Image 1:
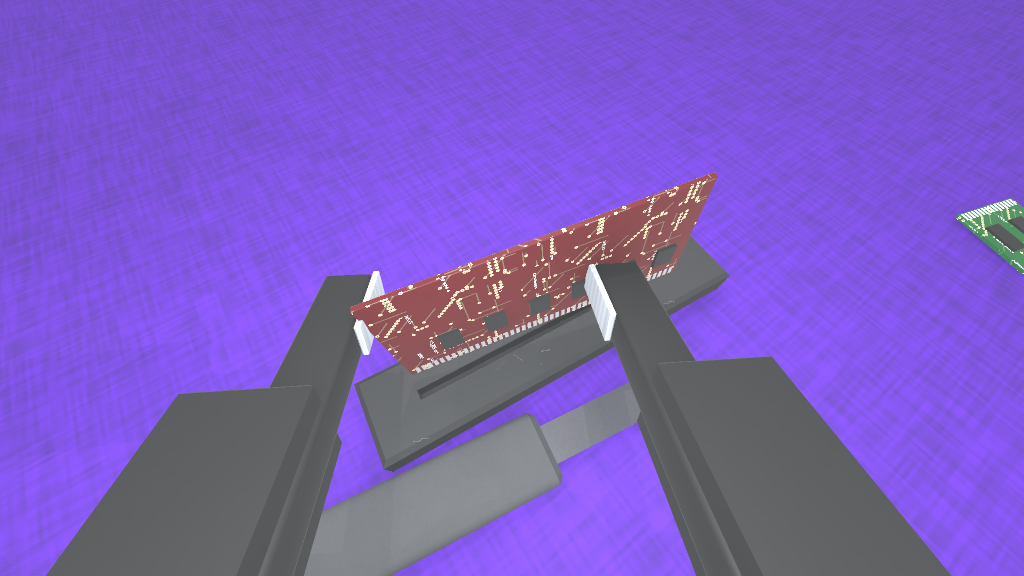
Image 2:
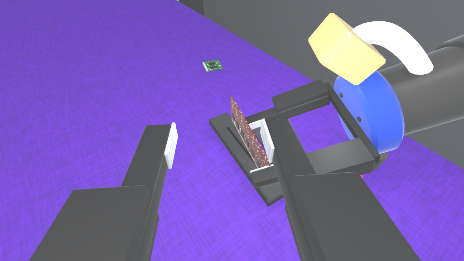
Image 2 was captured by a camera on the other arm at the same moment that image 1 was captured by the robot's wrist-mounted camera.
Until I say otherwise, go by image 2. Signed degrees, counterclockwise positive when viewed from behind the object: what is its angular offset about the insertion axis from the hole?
-8
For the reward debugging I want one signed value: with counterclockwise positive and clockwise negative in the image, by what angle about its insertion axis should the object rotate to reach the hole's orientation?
8°
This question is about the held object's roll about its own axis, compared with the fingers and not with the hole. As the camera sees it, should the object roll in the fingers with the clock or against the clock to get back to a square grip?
with the clock
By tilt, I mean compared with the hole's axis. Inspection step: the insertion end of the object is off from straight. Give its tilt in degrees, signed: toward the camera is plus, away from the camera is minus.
-6°
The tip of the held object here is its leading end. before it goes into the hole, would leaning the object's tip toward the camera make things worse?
no
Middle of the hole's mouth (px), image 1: [545, 328]
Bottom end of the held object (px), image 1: [547, 319]
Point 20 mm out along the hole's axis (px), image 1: [551, 302]
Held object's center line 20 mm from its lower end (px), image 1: [545, 288]
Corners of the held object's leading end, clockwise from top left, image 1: [418, 367], [664, 270], [667, 273], [419, 372]
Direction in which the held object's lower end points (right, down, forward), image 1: [0.10, 0.52, 0.85]
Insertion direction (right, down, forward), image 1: [-0.01, 0.50, 0.87]
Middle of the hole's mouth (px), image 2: [246, 151]
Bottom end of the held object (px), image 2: [247, 147]
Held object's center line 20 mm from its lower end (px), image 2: [247, 138]
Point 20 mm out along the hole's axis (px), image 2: [247, 141]
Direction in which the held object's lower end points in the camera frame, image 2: [0.02, 0.58, 0.81]
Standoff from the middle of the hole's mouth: 9 mm
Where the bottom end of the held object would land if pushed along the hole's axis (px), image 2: [246, 151]
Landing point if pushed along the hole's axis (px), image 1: [545, 329]
